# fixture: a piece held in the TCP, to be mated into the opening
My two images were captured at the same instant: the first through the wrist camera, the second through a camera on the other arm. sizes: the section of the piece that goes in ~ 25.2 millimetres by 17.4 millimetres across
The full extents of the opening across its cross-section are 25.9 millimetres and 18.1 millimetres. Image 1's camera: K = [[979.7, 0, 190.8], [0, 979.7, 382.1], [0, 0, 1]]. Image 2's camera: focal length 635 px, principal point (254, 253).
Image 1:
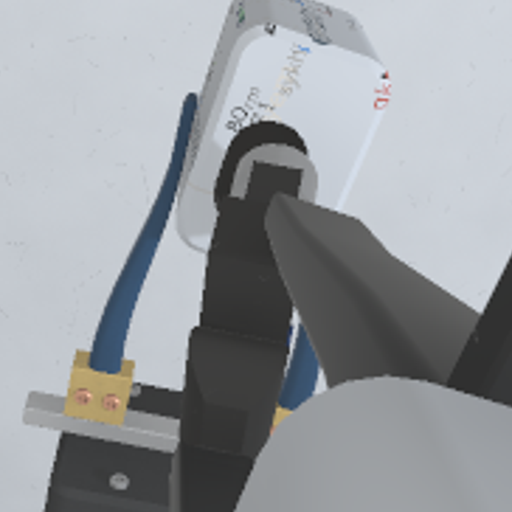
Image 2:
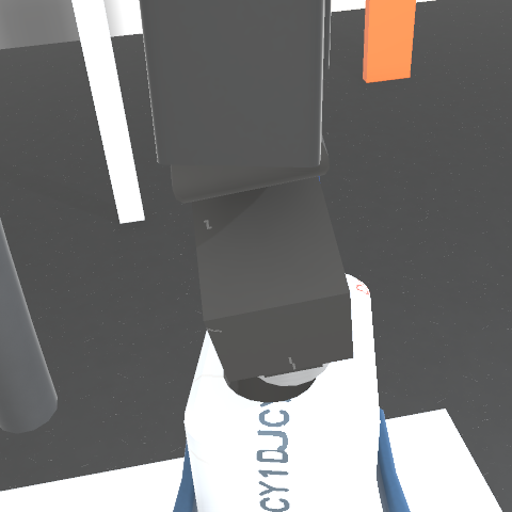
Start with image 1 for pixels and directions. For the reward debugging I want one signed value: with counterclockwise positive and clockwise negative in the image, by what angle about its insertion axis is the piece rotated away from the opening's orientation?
12°
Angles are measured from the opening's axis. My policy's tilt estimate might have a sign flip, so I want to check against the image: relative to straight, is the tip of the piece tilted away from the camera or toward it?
The tip is tilted toward the camera.
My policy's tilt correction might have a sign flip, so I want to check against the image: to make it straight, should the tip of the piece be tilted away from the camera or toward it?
The tip should be tilted away from the camera.
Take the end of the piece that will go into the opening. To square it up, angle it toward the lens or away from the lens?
Away from the lens
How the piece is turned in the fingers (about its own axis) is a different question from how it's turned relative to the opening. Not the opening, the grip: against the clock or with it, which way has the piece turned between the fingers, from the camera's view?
against
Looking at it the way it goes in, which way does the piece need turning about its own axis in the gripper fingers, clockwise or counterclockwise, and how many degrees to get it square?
11° clockwise
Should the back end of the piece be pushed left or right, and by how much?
Right, 13°
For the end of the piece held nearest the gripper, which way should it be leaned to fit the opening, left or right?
right
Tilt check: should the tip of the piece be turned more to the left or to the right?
left
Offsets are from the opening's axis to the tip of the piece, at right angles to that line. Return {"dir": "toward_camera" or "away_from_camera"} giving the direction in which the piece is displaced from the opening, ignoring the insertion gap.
{"dir": "away_from_camera"}
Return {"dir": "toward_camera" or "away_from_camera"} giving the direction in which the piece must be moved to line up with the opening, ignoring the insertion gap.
{"dir": "toward_camera"}
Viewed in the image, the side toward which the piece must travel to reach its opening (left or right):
Left
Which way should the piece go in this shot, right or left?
It should go left.
